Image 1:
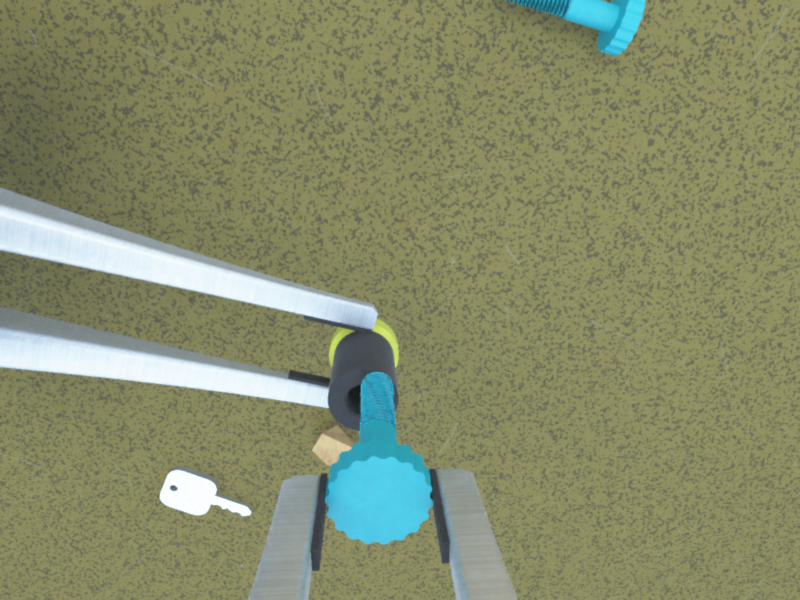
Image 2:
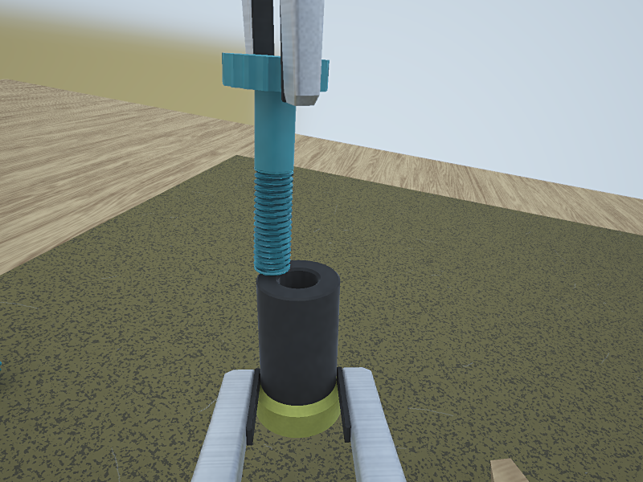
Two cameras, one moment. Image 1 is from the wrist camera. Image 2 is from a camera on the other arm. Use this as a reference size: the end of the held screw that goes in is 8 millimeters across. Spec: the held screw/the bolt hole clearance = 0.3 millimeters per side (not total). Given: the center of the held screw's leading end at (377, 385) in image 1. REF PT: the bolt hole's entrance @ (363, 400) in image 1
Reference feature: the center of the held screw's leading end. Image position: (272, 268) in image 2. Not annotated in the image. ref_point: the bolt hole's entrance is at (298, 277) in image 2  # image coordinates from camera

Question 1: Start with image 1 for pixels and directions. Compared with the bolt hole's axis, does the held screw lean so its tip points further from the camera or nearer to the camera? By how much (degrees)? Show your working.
If it were straight, the held screw would be seen about 26° from end-on
It's seen about 29° from end-on
Its rear end leans 29 - 26 = 3° further from the camera, so its tip points nearer to the camera
=> 3 deg nearer

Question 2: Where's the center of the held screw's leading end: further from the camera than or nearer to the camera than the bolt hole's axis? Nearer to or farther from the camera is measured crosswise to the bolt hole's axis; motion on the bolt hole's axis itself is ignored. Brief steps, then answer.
Image 1: tip at (377, 385), bolt hole at (363, 400)
Image 2: tip at (272, 268), bolt hole at (298, 277)
Let g be the gap along the axis, d the offset away from image 1's camera, and s the offset to the right in image 1
s ≈ 3.5 mm
In image 1 it looks -3.8 mm out along the axis: 0.47 g + 0.88 d - 0.02 s = -3.8
In image 2 it looks 2.1 mm out along the axis: 0.88 g + 0.13 d + 0.45 s = 2.1
Solving: g = 1.3 mm, d = -4.9 mm
=> nearer
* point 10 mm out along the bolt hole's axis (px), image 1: (362, 420)
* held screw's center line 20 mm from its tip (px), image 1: (377, 430)
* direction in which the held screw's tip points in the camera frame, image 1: [-0.06, -0.34, 0.94]
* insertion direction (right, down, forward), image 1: [-0.06, -0.30, 0.95]
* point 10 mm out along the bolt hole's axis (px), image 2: (298, 234)
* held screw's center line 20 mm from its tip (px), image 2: (273, 178)
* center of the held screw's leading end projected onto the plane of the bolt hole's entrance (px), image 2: (272, 273)
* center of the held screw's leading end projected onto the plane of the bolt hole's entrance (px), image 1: (376, 382)

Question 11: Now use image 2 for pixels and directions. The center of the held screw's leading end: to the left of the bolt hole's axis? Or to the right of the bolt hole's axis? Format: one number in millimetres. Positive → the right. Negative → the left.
-5.6

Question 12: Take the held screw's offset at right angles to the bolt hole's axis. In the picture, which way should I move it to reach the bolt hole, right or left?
right
